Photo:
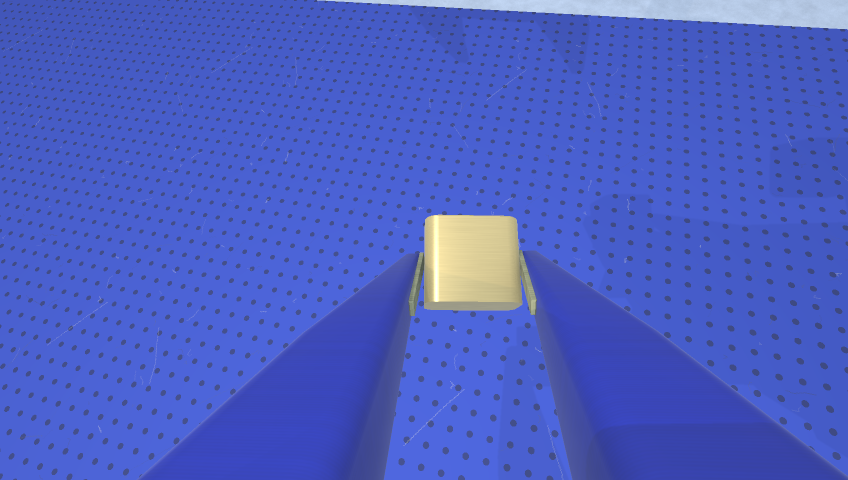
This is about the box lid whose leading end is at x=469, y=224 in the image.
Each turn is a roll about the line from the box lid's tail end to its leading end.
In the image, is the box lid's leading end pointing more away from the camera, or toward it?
away

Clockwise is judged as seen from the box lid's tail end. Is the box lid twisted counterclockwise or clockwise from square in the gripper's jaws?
clockwise

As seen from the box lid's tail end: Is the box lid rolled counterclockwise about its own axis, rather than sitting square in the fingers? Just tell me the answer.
no

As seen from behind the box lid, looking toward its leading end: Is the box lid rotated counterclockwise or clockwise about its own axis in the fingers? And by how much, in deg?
clockwise, 8°
